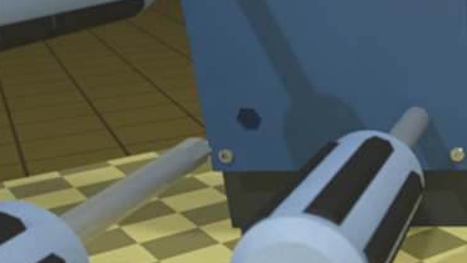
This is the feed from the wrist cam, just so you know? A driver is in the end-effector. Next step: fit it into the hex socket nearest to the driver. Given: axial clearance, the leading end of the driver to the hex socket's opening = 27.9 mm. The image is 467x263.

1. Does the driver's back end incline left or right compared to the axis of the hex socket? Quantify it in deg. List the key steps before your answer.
Tip at [199, 149]
50 mm back along its center line: [81, 224]
If it were straight, that would be at [94, 218]
The difference has a component of 14.8 px left
At about 4.68 px/mm, that's 14.8 / 4.68 = 3.2 mm
Its back end leans asin(3.2 / 50) = 4° that way, so its tip points right
Final answer: 4 degrees left
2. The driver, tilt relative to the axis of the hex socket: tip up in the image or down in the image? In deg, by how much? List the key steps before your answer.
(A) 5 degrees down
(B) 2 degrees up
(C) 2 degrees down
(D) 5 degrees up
Tip at [199, 149]
50 mm back along its center line: [81, 224]
If it were straight, that would be at [94, 218]
The difference has a component of 6.7 px down in the image
At about 4.51 px/mm, that's 6.7 / 4.51 = 1.5 mm
Its back end leans asin(1.5 / 50) = 2° that way, so its tip points up in the image
Final answer: B
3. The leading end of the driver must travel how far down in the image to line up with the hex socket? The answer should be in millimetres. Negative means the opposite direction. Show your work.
Tip at [199, 149], hex socket at [249, 119]
Gap along the axis ≈ 27.9 mm
Pushed straight in, it lands at [240, 122]
Its miss has a component of 2.6 px down in the image
Scale that way ≈ 3.25 px/mm
Offset = 2.6 / 3.25 = 0.8 mm
Final answer: -0.8
